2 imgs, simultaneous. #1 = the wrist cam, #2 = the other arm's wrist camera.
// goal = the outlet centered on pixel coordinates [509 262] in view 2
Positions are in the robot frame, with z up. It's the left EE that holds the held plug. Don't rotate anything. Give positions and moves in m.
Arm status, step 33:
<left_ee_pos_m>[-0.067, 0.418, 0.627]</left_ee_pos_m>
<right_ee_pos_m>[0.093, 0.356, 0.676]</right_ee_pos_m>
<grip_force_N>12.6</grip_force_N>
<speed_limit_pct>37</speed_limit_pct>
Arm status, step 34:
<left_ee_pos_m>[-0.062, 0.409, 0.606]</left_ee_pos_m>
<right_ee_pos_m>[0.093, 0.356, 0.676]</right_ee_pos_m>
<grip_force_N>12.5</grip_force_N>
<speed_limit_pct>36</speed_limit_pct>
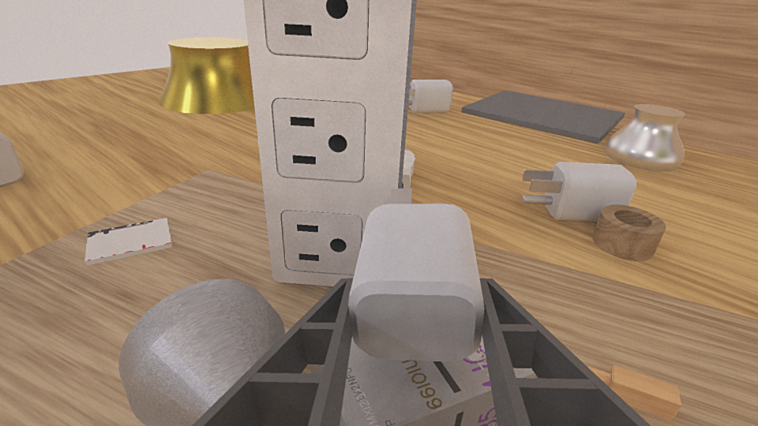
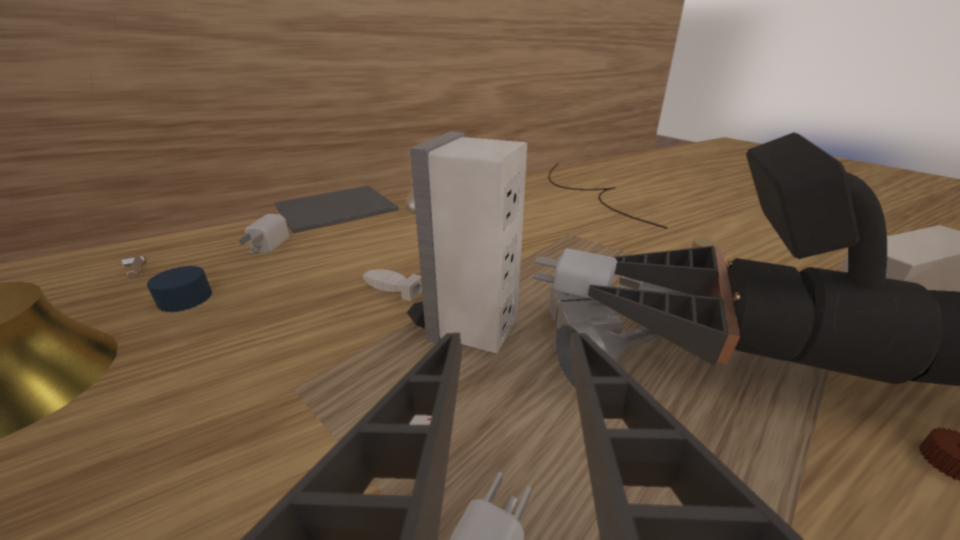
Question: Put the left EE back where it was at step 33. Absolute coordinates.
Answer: [-0.067, 0.418, 0.627]
